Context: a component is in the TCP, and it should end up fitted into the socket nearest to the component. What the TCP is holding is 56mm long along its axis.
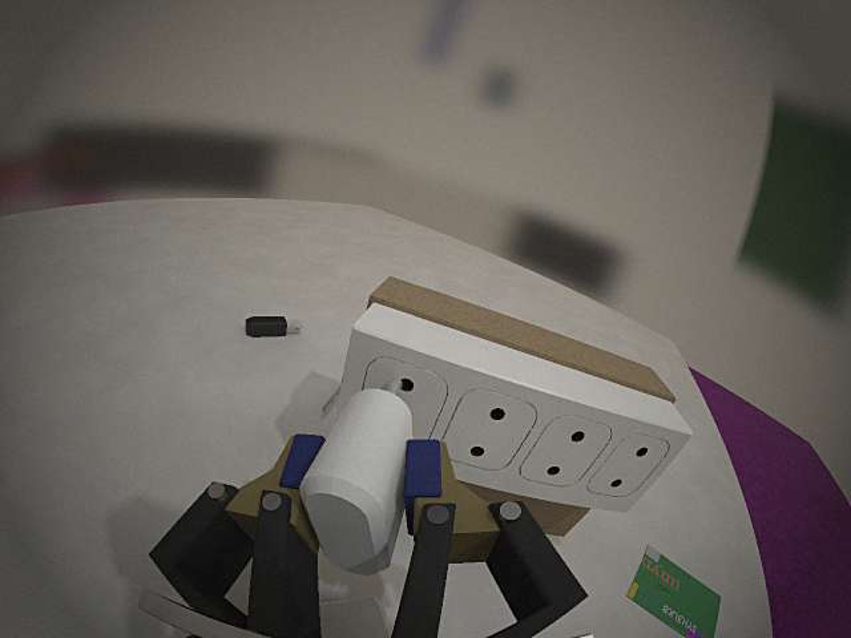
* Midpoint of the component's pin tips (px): (397, 405)

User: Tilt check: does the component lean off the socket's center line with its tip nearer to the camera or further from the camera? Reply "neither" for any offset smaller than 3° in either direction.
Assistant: neither
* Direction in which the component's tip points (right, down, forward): [0.15, -0.36, 0.92]
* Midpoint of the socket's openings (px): (399, 406)
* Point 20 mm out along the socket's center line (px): (385, 443)
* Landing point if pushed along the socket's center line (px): (397, 403)

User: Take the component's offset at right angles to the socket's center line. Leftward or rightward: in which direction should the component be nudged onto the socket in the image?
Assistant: Rightward

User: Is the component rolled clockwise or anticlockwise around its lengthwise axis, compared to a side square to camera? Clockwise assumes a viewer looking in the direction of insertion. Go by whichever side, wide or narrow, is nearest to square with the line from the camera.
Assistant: Anticlockwise
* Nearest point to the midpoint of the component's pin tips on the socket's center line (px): (398, 407)

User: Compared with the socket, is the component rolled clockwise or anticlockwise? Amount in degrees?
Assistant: Anticlockwise, 15.9°

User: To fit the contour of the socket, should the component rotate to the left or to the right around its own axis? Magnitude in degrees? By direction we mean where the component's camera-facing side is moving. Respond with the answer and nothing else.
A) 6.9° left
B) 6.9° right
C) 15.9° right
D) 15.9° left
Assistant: C
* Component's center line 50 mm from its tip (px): (351, 523)

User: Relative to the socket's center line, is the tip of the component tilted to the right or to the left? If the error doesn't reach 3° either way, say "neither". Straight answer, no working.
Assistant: neither
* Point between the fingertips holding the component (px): (370, 464)
